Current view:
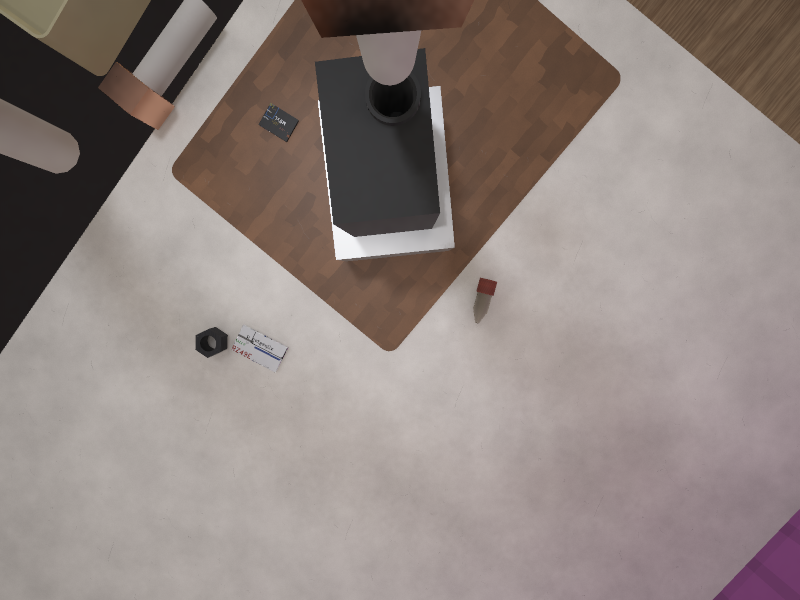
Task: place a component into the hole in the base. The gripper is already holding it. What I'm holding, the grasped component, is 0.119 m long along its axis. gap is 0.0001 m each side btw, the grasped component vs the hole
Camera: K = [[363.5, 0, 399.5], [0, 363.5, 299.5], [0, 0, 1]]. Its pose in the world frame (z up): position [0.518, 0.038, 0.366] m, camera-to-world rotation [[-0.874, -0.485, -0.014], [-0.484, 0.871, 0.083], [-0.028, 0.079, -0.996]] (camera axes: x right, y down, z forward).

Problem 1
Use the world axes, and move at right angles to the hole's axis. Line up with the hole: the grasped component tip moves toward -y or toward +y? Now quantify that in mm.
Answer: -y, 2.2 mm
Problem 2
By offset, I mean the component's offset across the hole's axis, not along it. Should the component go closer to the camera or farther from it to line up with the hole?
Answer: Farther
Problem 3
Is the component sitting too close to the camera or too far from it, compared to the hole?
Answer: Too close
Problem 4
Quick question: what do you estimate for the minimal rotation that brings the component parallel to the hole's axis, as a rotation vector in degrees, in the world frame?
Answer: [12, 10, 0]
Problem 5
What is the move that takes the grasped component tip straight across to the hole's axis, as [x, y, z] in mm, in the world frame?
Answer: [1.6, -2.2, 0.0]
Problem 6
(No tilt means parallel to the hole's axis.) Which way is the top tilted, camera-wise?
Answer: Toward the camera.
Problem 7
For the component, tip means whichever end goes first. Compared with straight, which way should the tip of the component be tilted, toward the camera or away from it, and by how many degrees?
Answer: Toward the camera, 15°
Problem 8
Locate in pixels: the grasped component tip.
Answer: (389, 54)
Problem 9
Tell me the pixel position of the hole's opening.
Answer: (392, 93)
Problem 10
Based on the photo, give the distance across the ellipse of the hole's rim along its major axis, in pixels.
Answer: 45 px
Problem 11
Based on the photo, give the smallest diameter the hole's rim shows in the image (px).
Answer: 42 px
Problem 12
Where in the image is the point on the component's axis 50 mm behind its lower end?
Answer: (387, 11)
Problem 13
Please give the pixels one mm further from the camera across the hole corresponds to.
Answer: 1.8
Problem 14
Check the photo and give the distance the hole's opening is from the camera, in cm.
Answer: 24.8 cm
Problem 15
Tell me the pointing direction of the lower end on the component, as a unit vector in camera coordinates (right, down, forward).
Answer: [-0.02, -0.34, 0.94]
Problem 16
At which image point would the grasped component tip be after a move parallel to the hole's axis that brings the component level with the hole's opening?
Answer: (393, 98)
